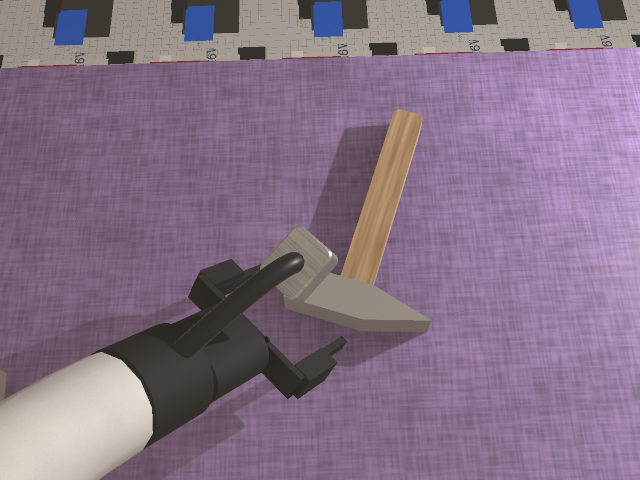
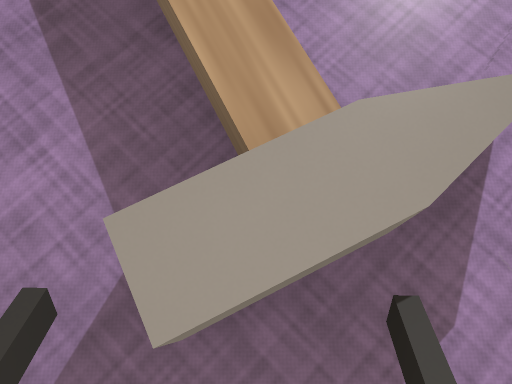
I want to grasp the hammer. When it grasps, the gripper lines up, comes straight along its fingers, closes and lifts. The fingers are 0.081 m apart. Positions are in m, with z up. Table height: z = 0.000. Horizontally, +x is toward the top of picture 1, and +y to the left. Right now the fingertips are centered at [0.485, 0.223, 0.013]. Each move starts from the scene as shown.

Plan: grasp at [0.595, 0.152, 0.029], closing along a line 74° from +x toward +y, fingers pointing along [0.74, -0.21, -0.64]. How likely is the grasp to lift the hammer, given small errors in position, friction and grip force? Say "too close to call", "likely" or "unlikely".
unlikely

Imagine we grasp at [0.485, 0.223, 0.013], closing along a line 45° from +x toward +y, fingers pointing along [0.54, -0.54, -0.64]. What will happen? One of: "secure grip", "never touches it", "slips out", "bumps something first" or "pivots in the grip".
slips out

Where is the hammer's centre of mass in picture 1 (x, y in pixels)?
[348, 292]
